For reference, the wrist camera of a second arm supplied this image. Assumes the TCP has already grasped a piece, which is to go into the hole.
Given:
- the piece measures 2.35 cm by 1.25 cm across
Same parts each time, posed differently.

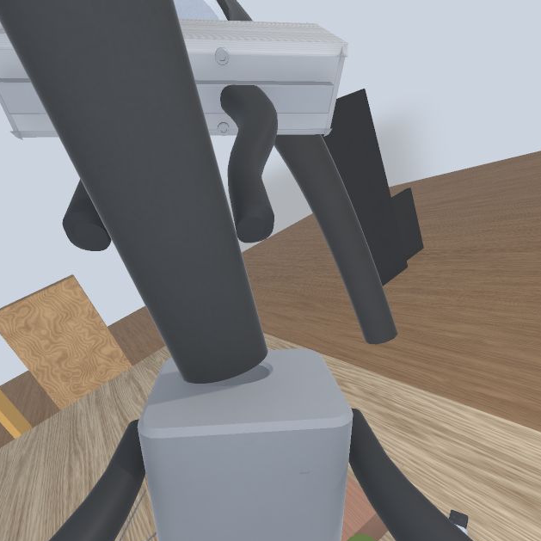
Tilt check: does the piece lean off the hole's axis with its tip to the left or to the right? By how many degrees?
13° right
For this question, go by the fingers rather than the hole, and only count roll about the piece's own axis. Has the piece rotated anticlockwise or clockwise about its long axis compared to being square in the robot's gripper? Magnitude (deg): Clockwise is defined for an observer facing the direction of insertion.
2° anticlockwise
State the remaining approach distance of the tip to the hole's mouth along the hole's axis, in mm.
4.5 mm

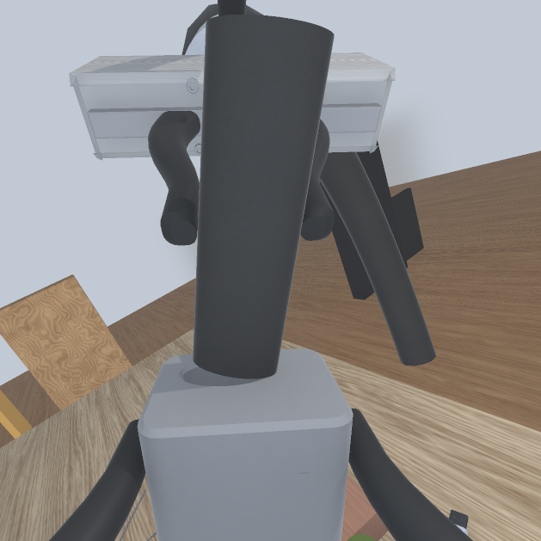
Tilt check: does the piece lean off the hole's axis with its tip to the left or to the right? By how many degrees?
7° left
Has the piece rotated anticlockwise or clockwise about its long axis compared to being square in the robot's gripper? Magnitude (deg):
10° clockwise
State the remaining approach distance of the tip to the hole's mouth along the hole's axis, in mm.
1.9 mm

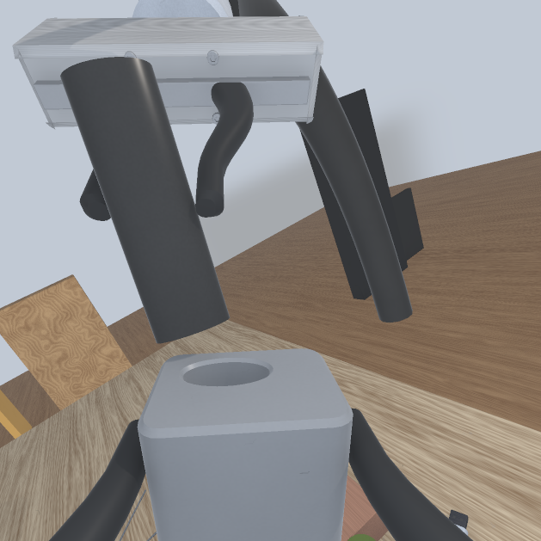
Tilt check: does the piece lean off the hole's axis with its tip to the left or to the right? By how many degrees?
13° right
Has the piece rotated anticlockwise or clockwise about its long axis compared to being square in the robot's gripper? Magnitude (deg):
17° anticlockwise
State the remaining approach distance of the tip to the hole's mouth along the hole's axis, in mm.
7.3 mm

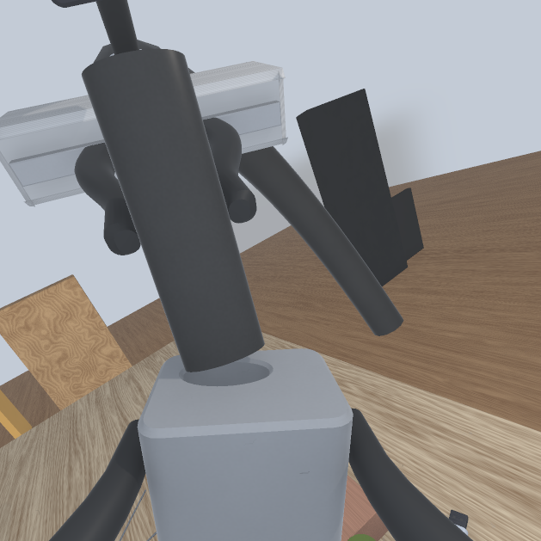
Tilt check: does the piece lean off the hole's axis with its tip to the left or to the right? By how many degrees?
13° right
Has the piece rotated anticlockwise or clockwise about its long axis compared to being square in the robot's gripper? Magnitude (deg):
2° anticlockwise
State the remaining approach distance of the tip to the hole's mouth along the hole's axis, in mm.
3.2 mm

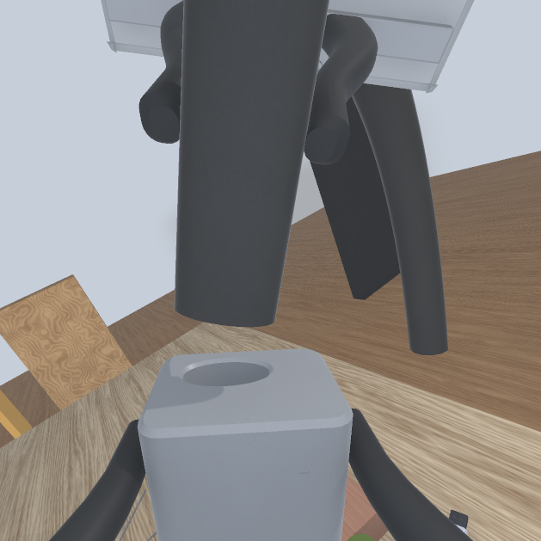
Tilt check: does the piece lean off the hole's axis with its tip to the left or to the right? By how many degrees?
8° left
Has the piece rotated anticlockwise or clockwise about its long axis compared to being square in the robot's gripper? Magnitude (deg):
0°
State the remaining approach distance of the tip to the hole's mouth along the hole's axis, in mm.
20.0 mm

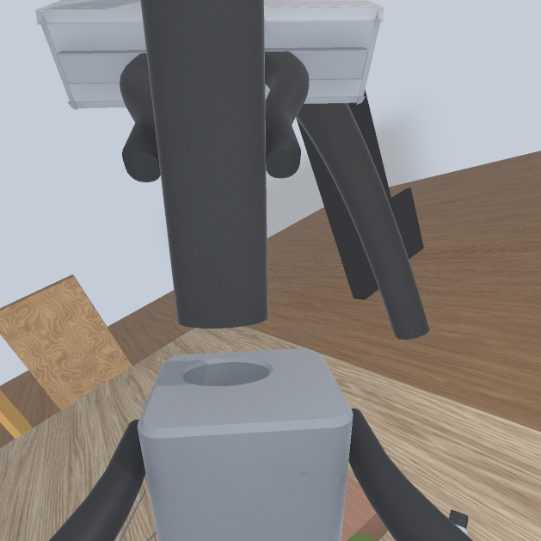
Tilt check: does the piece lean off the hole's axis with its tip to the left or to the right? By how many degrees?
0°
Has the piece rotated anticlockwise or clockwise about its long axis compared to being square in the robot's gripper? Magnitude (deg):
0°
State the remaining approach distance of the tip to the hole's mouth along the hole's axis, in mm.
15.4 mm

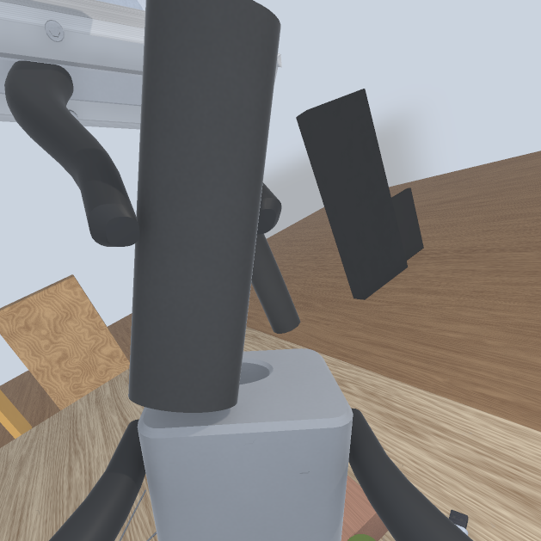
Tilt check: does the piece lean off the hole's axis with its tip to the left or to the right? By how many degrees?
10° left
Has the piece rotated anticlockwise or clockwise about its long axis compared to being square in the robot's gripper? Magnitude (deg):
22° clockwise
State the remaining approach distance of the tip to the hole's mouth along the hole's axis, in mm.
4.3 mm

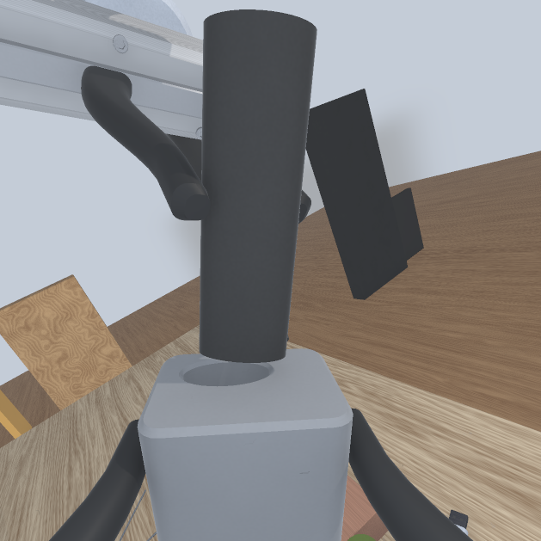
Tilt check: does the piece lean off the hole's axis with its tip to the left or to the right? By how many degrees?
5° left
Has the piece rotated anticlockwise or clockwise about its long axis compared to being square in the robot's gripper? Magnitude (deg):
28° clockwise
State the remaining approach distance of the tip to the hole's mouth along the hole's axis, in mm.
5.6 mm
